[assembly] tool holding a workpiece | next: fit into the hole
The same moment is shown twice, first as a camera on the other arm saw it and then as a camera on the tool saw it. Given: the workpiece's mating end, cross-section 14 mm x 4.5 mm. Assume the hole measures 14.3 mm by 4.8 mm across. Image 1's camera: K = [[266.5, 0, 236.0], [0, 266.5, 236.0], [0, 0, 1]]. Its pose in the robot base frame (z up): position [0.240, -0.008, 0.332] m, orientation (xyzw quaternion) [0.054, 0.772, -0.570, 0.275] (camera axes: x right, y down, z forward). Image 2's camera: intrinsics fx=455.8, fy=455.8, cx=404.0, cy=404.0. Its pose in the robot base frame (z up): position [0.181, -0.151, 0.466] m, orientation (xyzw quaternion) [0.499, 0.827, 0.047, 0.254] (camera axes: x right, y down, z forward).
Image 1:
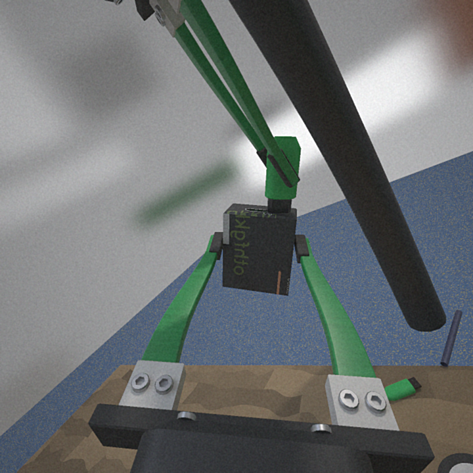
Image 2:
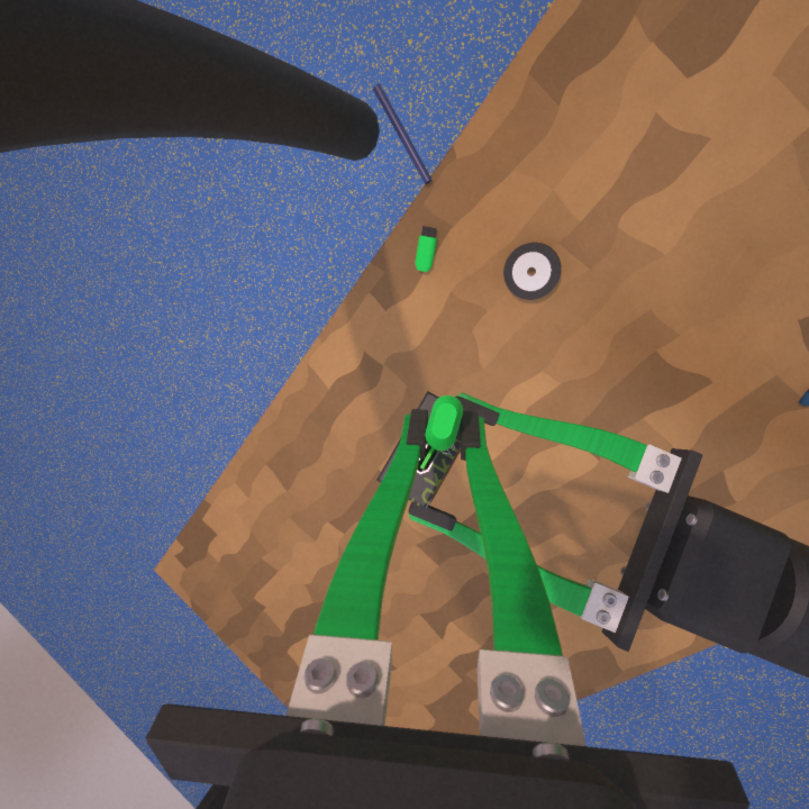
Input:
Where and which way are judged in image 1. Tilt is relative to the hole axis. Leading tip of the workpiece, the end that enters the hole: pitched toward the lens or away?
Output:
Away
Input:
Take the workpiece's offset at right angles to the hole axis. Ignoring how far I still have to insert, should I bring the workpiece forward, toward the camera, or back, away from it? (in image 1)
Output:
I should bring it back.
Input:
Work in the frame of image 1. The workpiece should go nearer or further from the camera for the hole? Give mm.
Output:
Further, 1.2 mm.
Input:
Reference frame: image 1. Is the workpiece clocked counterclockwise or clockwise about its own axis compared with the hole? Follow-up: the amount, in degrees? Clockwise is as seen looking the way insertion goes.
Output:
14° counterclockwise
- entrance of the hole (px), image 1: [257, 210]
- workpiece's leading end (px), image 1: [278, 211]
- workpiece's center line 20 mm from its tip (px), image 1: [281, 178]
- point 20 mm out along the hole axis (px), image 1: [259, 177]
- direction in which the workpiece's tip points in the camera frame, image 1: [-0.02, 0.92, 0.40]
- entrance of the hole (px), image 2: [428, 456]
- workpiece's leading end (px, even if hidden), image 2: [443, 429]
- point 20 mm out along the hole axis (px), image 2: [424, 455]
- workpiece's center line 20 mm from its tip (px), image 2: [444, 425]
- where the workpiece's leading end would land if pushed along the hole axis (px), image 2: [443, 429]
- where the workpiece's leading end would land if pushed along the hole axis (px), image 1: [278, 212]
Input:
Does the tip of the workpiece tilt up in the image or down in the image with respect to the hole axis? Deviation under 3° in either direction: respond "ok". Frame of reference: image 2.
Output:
ok
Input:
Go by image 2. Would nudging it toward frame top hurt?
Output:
Yes
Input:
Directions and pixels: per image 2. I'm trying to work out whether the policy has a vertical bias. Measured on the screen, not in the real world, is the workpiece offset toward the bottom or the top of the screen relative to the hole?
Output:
Top
